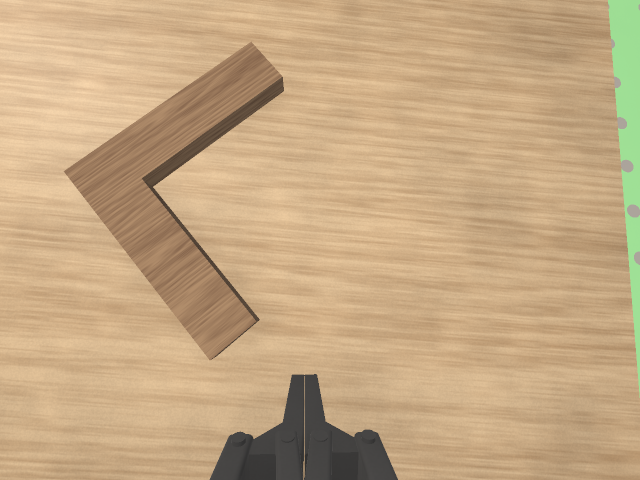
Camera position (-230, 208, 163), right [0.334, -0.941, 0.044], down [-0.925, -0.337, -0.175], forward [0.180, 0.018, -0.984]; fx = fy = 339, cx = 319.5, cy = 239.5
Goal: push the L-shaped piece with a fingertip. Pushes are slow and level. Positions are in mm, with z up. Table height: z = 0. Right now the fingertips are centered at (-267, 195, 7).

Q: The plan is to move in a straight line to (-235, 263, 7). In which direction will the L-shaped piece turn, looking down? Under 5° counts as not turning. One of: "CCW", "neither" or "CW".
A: CW
